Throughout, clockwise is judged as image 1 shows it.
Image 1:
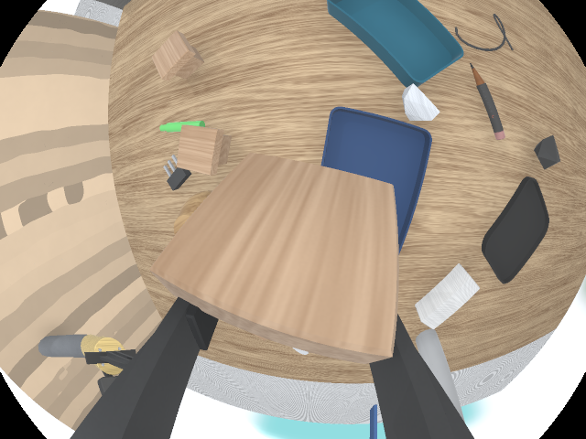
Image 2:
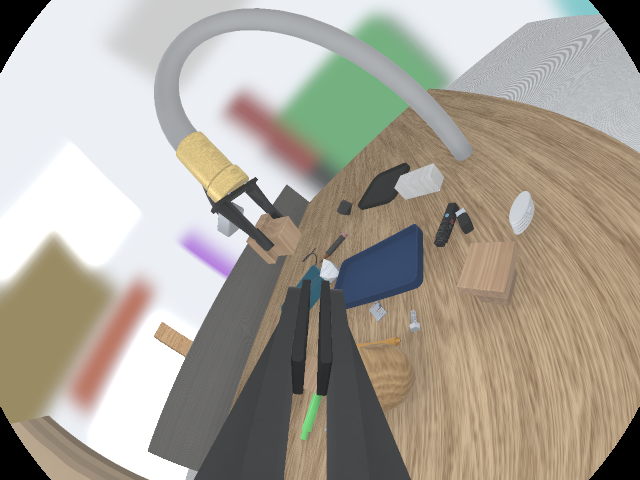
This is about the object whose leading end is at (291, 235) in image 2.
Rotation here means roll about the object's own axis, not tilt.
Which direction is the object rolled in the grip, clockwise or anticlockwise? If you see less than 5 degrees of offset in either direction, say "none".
clockwise
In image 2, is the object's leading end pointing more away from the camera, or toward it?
toward
